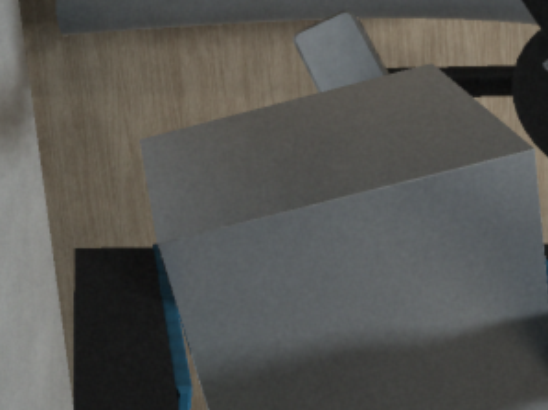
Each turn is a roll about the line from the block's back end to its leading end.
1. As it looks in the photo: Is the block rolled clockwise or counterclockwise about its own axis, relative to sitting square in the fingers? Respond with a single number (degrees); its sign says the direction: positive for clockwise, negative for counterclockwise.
-17
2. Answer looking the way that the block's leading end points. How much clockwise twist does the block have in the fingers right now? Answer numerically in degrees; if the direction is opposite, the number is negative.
-17
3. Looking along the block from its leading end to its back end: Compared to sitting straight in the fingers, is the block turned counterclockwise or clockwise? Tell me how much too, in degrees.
Clockwise, 17°
